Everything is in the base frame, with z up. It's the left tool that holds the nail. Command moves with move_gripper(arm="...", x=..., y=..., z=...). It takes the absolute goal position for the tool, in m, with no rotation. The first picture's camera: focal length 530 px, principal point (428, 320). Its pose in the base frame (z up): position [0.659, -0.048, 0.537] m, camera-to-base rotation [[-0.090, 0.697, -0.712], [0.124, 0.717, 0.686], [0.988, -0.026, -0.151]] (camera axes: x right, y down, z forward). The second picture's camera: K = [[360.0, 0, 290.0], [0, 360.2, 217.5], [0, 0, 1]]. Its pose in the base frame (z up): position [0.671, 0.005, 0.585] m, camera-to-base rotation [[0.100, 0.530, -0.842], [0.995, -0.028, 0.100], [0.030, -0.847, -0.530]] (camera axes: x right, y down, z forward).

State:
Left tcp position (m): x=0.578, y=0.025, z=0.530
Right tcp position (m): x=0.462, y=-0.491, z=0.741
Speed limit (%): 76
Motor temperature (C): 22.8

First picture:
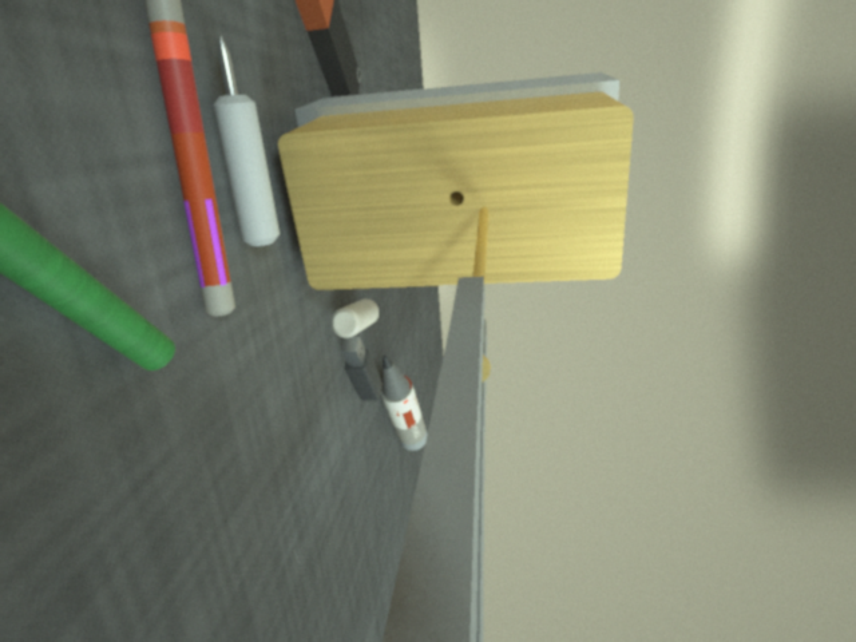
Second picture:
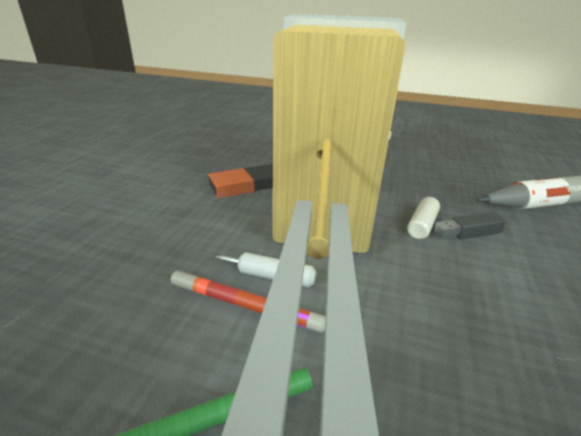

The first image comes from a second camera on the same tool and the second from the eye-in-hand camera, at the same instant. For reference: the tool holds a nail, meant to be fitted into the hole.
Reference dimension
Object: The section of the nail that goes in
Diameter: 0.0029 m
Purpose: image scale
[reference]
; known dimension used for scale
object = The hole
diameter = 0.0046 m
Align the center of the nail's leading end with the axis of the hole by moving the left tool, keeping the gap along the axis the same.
move_gripper(arm="left", x=0.577, y=0.023, z=0.522)
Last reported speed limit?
76%
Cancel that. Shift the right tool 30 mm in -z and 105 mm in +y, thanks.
move_gripper(arm="right", x=0.462, y=-0.386, z=0.711)
